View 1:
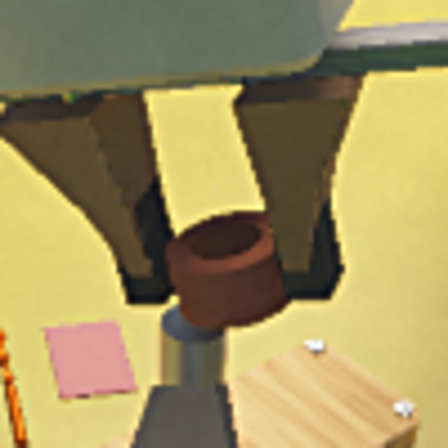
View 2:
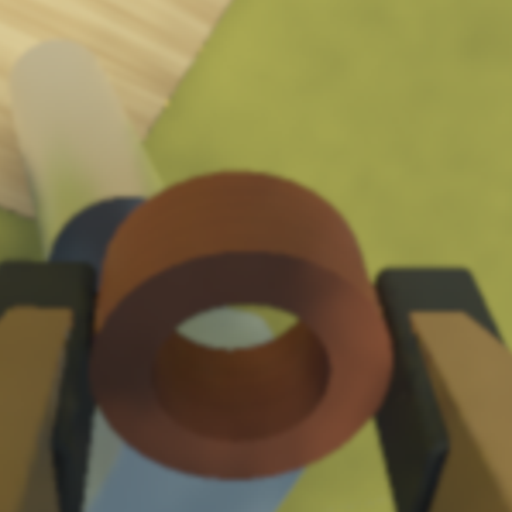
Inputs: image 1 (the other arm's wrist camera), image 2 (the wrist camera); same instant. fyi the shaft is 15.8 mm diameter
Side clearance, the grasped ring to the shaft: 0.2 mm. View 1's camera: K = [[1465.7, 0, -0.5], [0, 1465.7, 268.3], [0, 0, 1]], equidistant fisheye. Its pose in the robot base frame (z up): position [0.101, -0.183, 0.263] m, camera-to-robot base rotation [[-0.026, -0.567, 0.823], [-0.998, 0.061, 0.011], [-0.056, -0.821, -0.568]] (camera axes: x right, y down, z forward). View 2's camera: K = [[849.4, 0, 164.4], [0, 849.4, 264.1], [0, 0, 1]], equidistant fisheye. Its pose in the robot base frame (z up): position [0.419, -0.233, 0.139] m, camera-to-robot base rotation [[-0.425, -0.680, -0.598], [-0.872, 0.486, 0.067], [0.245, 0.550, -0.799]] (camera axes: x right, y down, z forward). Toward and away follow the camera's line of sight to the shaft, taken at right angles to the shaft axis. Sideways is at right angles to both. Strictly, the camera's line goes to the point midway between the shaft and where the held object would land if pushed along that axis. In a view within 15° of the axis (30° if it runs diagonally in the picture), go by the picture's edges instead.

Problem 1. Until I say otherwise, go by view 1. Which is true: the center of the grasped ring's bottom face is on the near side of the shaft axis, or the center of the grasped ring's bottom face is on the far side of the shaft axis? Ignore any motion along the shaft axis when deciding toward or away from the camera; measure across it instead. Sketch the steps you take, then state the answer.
View 1: leading end at (240, 297), shaft at (194, 322)
View 2: leading end at (234, 286), shaft at (119, 258)
Let g be the gap along the axis, d the offset away from view 1's camera, and s the offset to the right in view 1
s ≈ 10.0 mm
In view 1 it looks 5.8 mm out along the axis: 0.8 g + 0.6 d - 0.01 s = 5.8
In view 2 it looks 6.9 mm out along the axis: 0.58 g - 0.81 d - 0.02 s = 6.9
Solving: g = 9.1 mm, d = -2.3 mm
Final answer: near side
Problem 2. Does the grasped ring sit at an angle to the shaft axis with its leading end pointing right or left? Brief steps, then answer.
Leading end at (240, 297)
10 mm back along its center line: (230, 258)
If it were straight, that would be at (241, 260)
The difference has a component of 11.2 px left
At about 4.56 px/mm, that's 11.2 / 4.56 = 2.5 mm
Its rear end leans asin(2.5 / 10) = 14° that way, so its leading end points right
Final answer: right
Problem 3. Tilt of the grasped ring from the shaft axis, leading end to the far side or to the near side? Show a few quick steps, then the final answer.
Leading end at (240, 297)
10 mm back along its center line: (230, 258)
If it were straight, that would be at (241, 260)
The difference has a component of 2.5 px to the far side
At about 2.59 px/mm, that's 2.5 / 2.59 = 1.0 mm
Its rear end leans asin(1.0 / 10) = 6° that way, so its leading end points to the near side
Final answer: near side
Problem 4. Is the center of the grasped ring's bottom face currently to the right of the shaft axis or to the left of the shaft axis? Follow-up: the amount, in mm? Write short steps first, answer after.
Leading end at (240, 297), shaft at (194, 322)
Gap along the axis ≈ 9.0 mm
Pushed straight on, it lands at (238, 329)
Its miss has a component of 44.2 px right
Scale that way ≈ 4.4 px/mm
Offset = 44.2 / 4.4 = 10.0 mm
Final answer: 10.0 mm right
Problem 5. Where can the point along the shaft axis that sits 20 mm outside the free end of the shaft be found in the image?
(196, 249)
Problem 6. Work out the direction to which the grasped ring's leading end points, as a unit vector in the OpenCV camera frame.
[0.28, 0.85, 0.43]
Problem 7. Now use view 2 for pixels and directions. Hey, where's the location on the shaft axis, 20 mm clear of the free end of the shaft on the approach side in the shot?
(163, 376)
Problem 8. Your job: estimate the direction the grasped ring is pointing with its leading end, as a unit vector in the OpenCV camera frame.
[0.02, -0.55, 0.84]
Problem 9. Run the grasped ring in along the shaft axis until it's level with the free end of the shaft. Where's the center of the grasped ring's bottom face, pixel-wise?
(209, 240)
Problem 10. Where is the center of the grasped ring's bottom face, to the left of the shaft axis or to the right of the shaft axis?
right
